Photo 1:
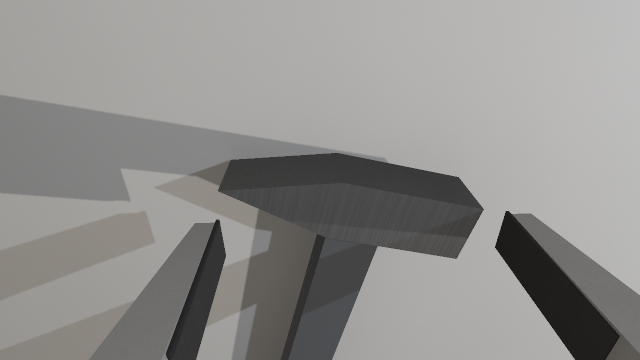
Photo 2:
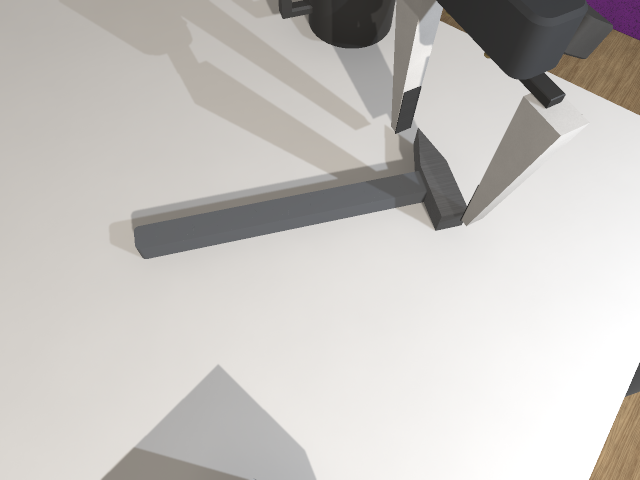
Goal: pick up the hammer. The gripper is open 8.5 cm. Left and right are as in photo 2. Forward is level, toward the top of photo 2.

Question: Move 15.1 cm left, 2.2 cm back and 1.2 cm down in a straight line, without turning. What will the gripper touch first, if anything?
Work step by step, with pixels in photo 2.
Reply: Path of the gripper's tip: (434, 171) to (226, 204)
Height above the table: 2.4 cm to 1.2 cm
Nothing is in the way.
Answer: Nothing
